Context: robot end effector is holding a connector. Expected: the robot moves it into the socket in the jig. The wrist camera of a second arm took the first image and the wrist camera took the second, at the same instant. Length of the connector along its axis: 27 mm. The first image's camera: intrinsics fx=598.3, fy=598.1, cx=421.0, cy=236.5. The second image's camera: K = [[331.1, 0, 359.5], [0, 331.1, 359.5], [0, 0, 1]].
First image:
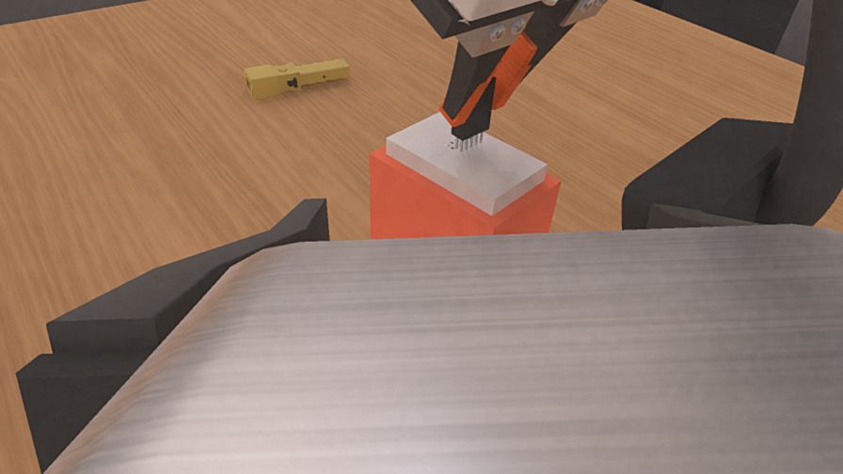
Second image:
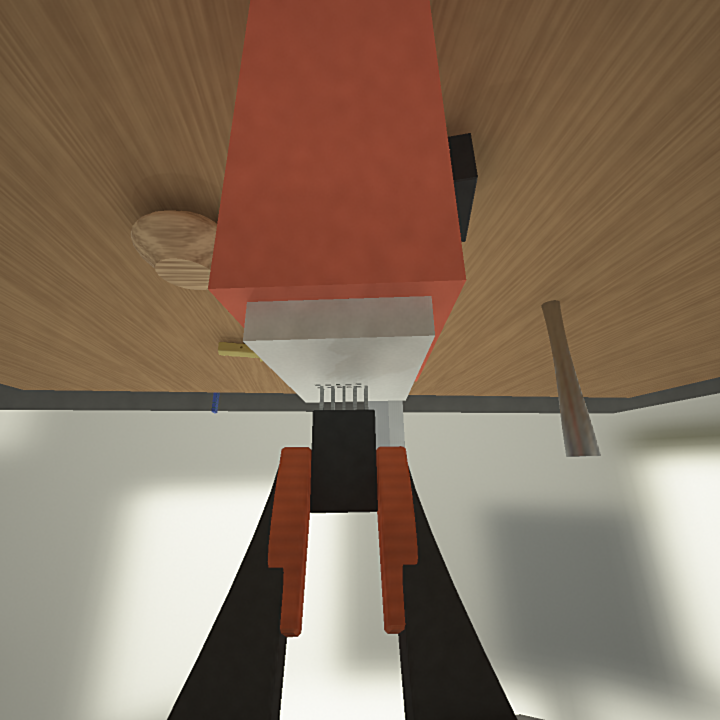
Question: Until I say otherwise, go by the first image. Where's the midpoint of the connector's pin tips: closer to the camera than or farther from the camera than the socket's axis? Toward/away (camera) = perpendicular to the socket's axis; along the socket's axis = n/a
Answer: closer

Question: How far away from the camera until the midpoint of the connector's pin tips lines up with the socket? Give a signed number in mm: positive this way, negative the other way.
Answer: 5.1

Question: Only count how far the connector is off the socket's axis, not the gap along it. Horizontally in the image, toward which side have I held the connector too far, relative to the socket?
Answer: The right.

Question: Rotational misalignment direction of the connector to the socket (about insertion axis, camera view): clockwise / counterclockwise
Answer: clockwise

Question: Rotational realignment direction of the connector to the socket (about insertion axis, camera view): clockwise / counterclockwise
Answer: counterclockwise
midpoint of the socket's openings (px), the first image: [459, 141]
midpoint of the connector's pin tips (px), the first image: [468, 145]
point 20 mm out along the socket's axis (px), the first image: [464, 93]
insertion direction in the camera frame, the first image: [-0.05, 0.76, 0.65]
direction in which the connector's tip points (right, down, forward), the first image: [-0.05, 0.76, 0.65]
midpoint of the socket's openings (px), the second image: [338, 386]
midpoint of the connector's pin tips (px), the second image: [344, 387]
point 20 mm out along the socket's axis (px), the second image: [338, 469]
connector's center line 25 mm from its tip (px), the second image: [344, 503]
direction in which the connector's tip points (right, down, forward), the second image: [-0.02, -0.95, 0.31]
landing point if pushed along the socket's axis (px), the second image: [344, 379]
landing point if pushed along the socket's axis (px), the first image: [468, 149]

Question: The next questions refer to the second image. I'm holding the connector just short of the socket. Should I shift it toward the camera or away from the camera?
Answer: I should shift it away from the camera.
